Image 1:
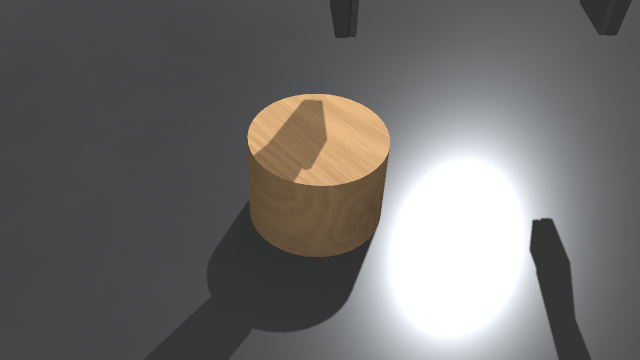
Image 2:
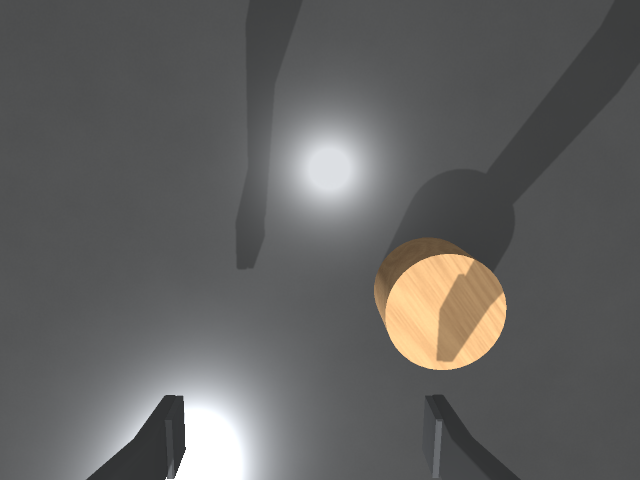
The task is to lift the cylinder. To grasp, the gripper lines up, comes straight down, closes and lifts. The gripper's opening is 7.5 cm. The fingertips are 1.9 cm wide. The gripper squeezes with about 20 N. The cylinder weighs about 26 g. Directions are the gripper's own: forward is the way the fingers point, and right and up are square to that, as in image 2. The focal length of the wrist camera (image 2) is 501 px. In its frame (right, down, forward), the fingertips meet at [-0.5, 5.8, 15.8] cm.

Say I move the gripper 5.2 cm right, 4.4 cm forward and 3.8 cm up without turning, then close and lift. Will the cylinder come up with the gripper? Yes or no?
Yes

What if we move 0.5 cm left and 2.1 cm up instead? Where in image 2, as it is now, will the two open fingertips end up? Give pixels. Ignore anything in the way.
[164, 360] and [409, 360]

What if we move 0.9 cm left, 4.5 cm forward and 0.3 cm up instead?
[189, 353] and [376, 353]

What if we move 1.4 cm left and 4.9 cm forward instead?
[179, 356] and [363, 357]

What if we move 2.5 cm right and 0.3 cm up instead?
[266, 413] and [502, 413]

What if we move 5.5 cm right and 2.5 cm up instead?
[363, 349] and [604, 349]
